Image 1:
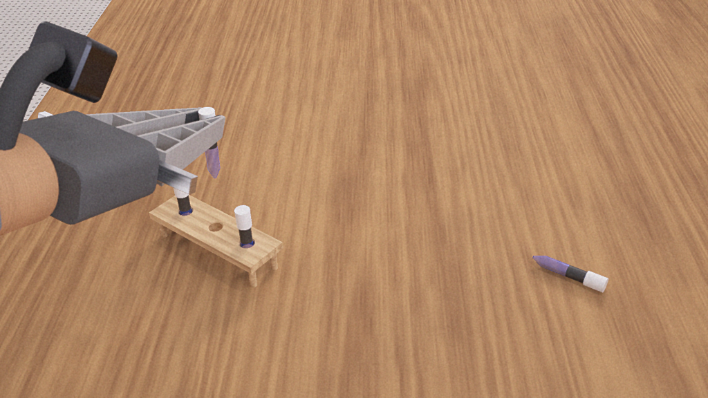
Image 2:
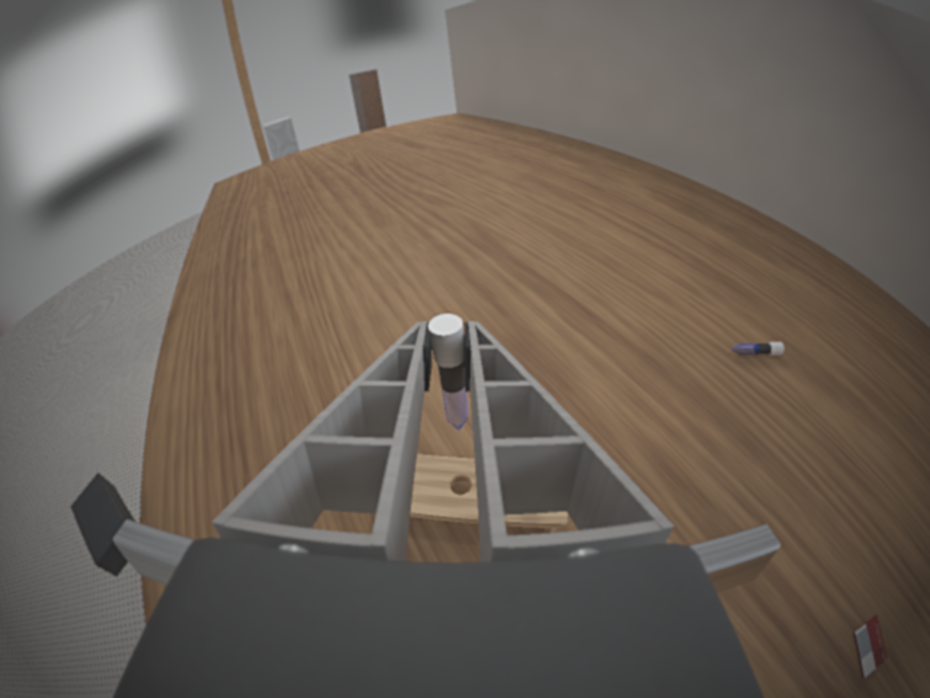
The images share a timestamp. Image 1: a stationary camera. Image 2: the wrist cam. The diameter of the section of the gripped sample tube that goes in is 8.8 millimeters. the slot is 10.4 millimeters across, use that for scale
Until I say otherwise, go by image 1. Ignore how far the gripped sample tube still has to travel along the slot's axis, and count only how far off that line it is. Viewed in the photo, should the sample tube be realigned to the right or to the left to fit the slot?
Left
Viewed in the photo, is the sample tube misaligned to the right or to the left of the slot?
Right
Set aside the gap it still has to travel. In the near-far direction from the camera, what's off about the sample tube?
It's too far from the camera.
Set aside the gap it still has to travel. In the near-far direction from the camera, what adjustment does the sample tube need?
Move it nearer the camera.
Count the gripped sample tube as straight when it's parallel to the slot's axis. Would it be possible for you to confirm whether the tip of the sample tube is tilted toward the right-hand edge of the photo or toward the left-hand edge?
It is tilted toward the left-hand edge.
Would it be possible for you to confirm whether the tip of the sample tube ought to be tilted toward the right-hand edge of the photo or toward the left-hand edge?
It ought to be tilted toward the right-hand edge.
